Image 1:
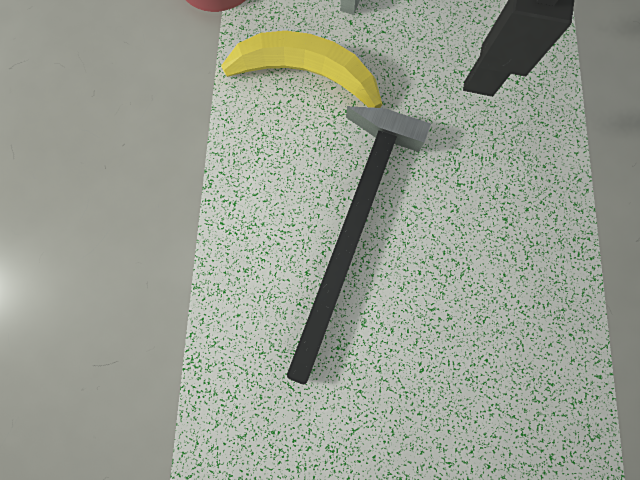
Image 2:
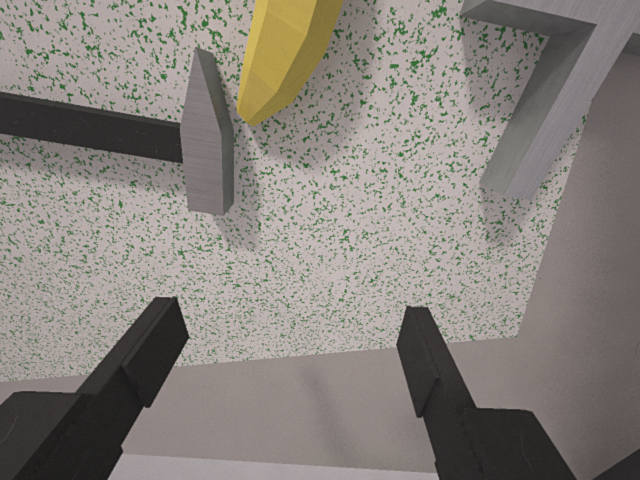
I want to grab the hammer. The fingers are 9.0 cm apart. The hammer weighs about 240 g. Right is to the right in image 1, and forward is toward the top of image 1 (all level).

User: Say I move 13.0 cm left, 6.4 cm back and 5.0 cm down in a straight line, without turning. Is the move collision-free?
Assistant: Yes.
